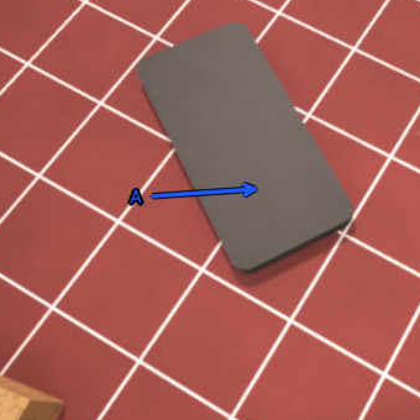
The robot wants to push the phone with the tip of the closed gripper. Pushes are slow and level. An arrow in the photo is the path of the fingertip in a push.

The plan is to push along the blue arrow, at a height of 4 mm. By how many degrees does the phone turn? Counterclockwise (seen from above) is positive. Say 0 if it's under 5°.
27
